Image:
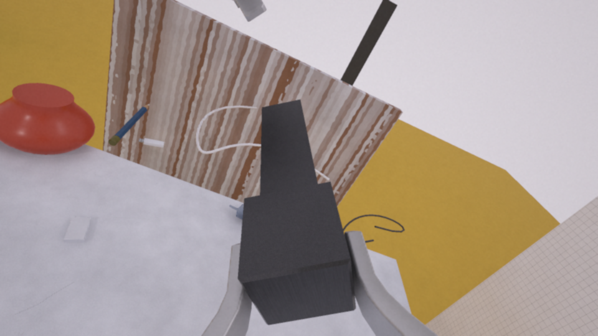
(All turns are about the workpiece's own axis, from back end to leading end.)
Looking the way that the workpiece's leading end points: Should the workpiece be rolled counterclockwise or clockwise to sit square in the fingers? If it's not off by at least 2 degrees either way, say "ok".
clockwise
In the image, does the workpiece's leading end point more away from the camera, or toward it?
away
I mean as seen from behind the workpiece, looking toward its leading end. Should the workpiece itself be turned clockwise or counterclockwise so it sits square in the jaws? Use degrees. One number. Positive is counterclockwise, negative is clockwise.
-6.9
